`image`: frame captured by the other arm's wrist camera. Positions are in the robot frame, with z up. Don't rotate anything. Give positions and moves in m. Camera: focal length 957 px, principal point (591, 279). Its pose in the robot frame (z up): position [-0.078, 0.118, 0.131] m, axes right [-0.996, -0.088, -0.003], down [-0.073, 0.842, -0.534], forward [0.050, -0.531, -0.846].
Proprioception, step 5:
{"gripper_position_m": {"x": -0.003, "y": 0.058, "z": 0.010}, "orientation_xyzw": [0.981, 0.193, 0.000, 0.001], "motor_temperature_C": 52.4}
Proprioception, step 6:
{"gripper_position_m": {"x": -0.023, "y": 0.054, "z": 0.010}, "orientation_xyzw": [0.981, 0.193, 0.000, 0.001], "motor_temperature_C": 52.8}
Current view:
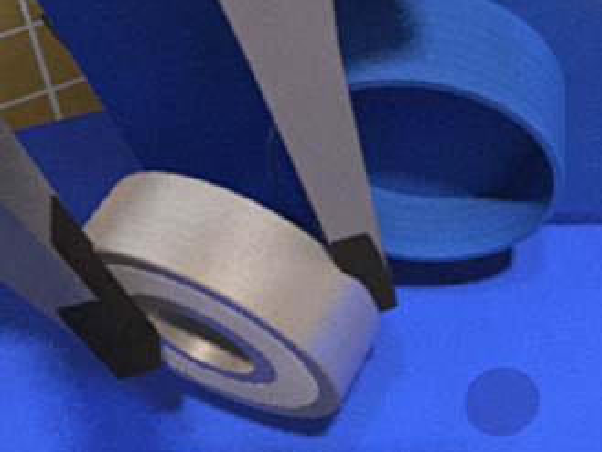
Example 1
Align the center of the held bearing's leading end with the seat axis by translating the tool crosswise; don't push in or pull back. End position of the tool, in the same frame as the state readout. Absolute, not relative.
{"x": -0.046, "y": 0.052, "z": 0.009}
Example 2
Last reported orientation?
[0.981, 0.193, 0.000, 0.001]
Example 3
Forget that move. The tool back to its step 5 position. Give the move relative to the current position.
{"x": 0.020, "y": 0.004, "z": 0.000}
